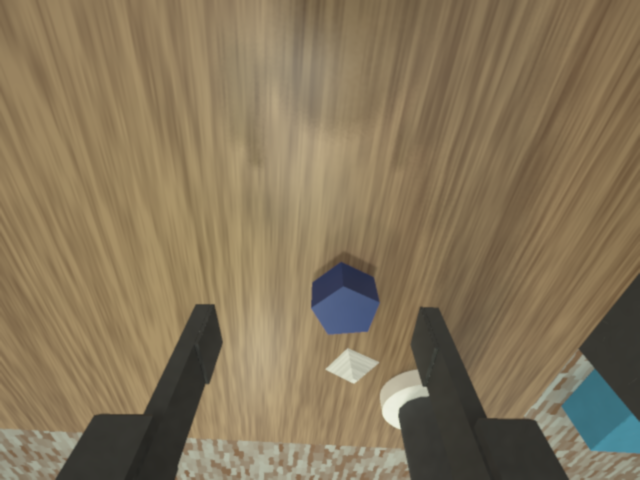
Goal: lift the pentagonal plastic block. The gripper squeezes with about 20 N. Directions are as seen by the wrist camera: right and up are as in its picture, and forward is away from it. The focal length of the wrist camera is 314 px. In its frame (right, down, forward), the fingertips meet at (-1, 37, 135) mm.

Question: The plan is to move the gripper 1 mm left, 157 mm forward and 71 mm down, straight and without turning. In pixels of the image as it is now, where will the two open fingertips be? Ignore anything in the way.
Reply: (272, 355) and (363, 356)

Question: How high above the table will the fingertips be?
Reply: 16 mm

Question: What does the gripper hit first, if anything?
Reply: Nothing
